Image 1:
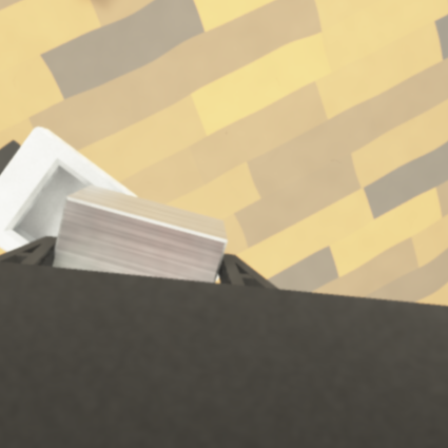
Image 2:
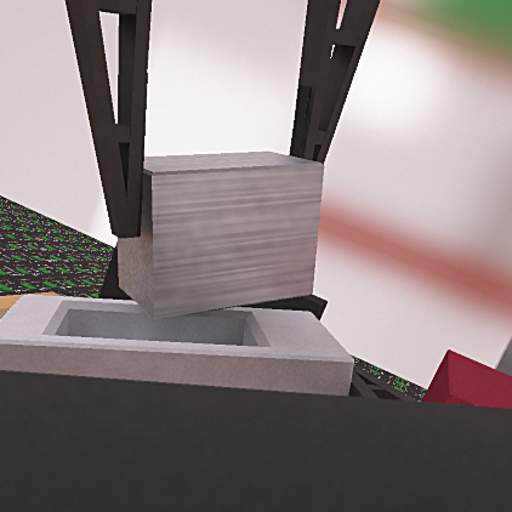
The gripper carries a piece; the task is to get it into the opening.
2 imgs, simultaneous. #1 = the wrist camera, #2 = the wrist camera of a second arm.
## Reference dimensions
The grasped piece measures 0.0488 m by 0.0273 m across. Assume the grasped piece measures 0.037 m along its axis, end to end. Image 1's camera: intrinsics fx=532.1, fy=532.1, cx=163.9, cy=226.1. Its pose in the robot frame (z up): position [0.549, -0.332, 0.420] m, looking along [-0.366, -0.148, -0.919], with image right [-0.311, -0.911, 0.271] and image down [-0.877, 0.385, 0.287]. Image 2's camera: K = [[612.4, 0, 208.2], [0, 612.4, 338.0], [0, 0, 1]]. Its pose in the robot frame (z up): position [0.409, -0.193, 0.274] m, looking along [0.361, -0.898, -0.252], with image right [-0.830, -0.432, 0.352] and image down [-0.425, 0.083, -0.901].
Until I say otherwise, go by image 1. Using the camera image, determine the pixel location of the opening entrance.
(91, 239)
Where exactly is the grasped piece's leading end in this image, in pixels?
(148, 238)
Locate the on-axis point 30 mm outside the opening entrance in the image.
(83, 254)
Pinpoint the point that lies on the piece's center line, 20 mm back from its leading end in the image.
(141, 250)
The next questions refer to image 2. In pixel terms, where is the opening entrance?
(158, 321)
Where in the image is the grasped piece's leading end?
(215, 292)
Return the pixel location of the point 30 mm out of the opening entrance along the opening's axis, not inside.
(165, 207)
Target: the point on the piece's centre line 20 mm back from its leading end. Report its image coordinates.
(216, 223)
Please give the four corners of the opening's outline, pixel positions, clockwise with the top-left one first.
(68, 302), (246, 312), (262, 344), (51, 332)
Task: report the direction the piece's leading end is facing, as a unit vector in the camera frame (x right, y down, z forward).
[-0.02, 0.91, 0.40]
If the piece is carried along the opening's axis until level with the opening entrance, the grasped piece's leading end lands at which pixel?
(213, 311)
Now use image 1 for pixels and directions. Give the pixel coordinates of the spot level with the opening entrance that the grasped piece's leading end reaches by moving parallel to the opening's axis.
(147, 235)
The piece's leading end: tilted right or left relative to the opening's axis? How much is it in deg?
7° right
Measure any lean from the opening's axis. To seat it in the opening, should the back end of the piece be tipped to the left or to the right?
right
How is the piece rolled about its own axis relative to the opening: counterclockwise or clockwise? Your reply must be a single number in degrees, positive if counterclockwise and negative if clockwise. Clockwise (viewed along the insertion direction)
22
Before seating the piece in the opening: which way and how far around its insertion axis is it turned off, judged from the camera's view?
counterclockwise 22°
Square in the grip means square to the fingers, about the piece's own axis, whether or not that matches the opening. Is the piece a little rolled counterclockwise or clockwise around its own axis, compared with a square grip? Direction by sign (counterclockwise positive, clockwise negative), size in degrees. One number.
-9
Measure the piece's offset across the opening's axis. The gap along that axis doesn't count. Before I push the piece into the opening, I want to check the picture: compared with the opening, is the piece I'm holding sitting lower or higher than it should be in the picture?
higher
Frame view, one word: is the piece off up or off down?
up
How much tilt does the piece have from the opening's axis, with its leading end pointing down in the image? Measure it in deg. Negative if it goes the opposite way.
-2
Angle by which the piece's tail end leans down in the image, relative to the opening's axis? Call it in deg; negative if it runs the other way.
2
